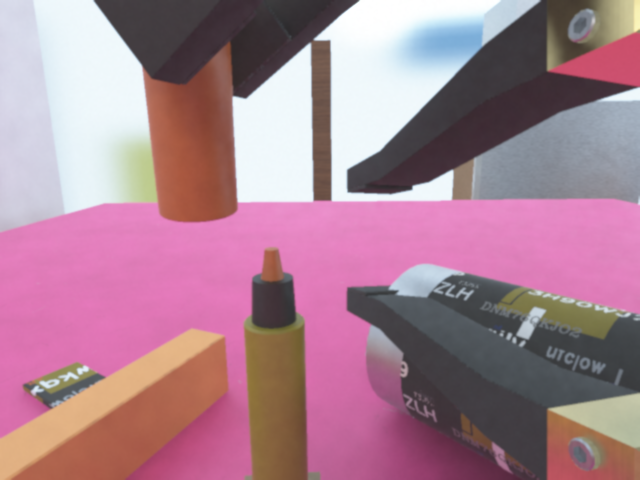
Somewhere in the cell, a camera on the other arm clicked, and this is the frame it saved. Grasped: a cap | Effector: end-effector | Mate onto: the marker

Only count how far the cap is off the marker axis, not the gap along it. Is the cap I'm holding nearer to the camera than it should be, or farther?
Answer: It's nearer than it should be.

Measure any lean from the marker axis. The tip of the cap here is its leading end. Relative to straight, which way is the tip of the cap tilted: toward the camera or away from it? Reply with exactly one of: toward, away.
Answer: away

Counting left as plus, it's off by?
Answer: 16.4 mm

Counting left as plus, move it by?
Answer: -16.4 mm
